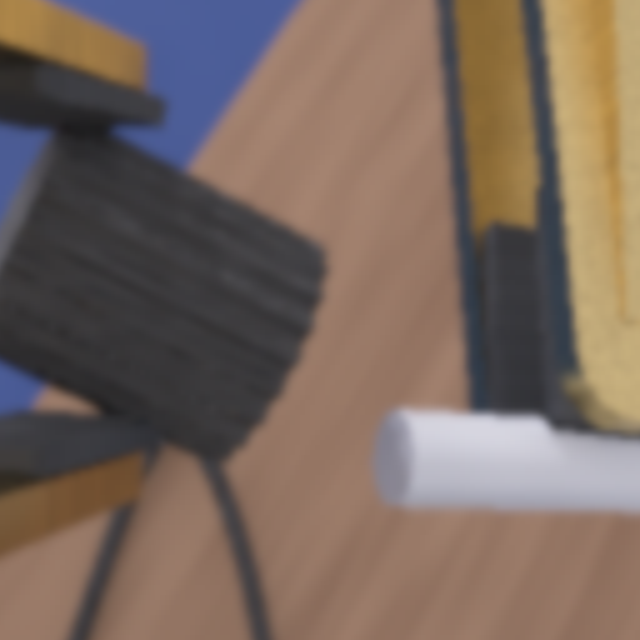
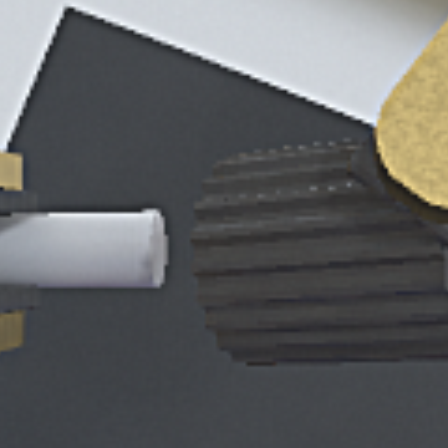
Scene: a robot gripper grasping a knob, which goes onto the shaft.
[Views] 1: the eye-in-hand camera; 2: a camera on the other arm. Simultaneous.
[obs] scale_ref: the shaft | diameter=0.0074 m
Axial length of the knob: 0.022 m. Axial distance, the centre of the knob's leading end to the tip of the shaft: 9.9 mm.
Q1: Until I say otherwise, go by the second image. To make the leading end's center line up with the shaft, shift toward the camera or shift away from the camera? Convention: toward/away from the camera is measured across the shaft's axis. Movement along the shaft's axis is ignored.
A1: away

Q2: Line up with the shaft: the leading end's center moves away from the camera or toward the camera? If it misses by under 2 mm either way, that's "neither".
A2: away

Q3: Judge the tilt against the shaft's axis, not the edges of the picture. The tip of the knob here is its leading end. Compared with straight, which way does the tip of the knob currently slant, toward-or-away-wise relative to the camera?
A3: Away from the camera

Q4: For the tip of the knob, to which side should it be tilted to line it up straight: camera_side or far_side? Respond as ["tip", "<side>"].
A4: ["tip", "camera_side"]

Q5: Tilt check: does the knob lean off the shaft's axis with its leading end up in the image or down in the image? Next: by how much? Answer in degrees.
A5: 3° down

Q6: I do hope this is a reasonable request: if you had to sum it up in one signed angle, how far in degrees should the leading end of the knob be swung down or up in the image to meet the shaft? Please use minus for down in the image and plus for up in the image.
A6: +3°
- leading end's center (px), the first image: [264, 353]
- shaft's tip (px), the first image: [393, 458]
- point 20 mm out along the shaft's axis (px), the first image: [142, 444]
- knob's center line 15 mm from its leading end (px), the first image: [91, 265]
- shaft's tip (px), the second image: [158, 249]
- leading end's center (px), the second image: [246, 259]
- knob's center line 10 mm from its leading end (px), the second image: [347, 252]
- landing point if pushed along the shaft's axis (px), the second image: [139, 260]
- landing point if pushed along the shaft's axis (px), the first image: [381, 362]
